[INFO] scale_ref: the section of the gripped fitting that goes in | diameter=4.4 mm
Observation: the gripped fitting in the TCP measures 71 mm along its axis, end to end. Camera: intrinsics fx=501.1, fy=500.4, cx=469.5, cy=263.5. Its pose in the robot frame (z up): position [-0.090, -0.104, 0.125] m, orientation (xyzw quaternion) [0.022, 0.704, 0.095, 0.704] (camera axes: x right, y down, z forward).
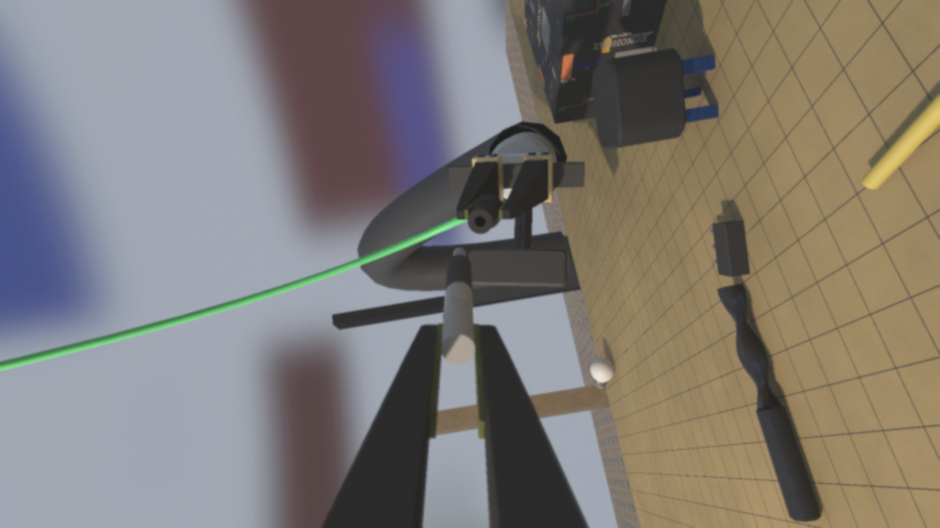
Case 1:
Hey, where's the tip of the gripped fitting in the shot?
(459, 253)
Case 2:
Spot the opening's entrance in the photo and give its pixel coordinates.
(479, 221)
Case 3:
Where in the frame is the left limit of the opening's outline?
(474, 221)
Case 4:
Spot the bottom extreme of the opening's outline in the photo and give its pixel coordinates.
(479, 227)
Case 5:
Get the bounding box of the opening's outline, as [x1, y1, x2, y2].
[474, 216, 485, 227]
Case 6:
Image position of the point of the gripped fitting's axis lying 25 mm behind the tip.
(458, 278)
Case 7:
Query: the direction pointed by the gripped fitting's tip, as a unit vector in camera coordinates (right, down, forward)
[-0.02, -0.34, 0.94]
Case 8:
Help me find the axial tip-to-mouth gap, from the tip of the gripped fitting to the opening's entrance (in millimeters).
27.4
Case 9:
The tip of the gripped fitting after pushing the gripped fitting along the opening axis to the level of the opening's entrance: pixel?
(473, 234)
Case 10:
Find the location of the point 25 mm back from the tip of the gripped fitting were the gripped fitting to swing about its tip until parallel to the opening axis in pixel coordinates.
(442, 274)
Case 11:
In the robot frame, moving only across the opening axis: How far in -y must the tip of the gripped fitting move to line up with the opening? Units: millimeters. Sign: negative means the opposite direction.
+5.0
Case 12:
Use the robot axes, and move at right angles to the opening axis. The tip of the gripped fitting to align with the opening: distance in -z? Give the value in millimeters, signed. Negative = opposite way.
+3.6
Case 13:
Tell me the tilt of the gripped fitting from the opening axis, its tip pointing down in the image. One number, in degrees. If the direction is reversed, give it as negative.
-2
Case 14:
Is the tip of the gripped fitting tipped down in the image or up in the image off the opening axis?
Up
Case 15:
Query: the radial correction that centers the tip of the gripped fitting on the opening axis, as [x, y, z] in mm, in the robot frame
[-1.7, -5.0, -3.6]
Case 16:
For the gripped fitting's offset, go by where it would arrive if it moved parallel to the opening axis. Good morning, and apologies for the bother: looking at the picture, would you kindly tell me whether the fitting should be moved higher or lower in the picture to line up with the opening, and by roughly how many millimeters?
Higher, by 5.8 mm
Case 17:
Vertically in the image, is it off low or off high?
Low
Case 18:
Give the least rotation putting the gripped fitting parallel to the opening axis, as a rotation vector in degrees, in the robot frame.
[3, 11, 4]
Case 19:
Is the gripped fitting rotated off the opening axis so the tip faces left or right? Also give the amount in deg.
12 degrees left
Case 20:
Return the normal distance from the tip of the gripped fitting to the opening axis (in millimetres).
6.4
